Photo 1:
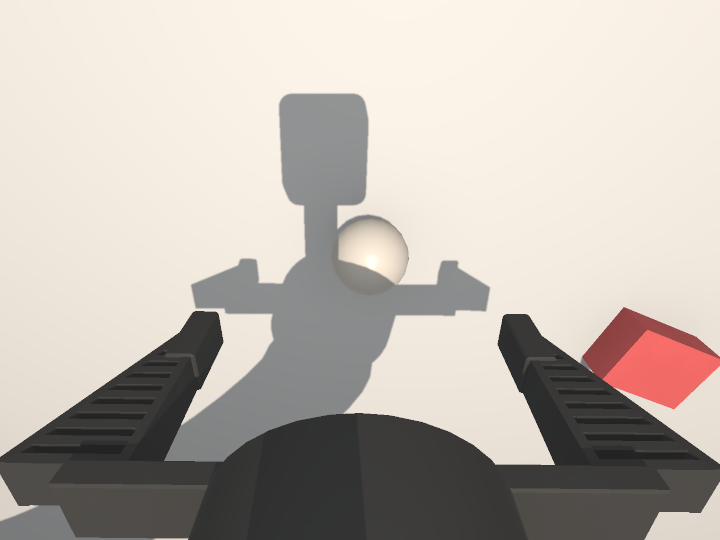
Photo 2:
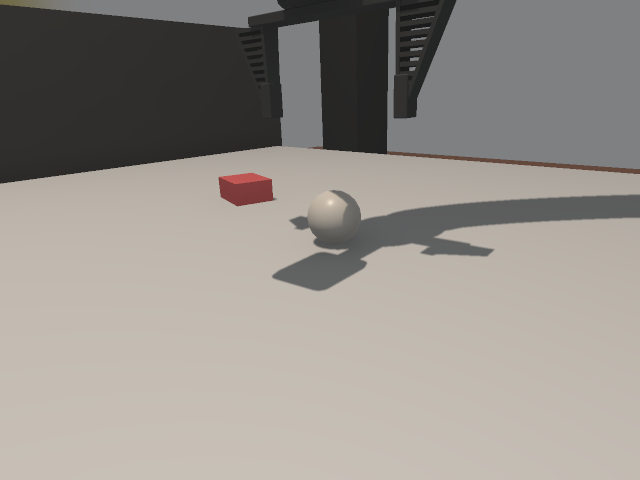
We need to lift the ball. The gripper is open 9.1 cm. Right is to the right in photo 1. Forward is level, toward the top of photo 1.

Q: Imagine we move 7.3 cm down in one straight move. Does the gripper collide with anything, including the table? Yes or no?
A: No

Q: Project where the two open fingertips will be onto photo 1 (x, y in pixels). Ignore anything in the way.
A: (267, 239) and (455, 241)

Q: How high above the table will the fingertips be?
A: 1.1 cm

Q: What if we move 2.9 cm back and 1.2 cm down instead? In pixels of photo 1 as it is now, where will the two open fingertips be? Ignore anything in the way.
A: (242, 371) and (479, 373)

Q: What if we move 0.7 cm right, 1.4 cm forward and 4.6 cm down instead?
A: (267, 234) and (489, 236)

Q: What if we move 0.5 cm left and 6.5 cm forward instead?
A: (164, 117) and (519, 119)

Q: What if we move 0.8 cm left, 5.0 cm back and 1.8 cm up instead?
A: (204, 478) and (468, 480)

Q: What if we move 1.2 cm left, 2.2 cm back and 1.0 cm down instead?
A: (207, 360) and (450, 363)

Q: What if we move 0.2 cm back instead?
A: (222, 332) and (498, 335)

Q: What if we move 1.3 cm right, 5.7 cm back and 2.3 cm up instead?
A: (264, 505) and (531, 508)

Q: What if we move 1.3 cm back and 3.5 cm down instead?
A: (251, 303) and (470, 305)
